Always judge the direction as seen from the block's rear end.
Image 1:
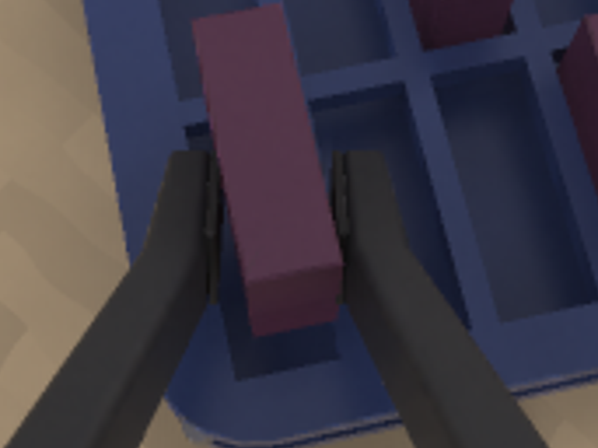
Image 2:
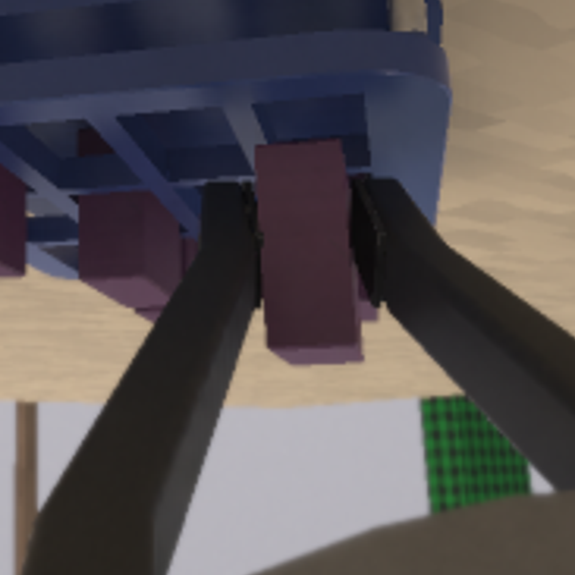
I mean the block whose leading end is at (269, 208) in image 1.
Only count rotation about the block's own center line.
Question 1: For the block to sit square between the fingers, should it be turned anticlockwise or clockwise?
Clockwise
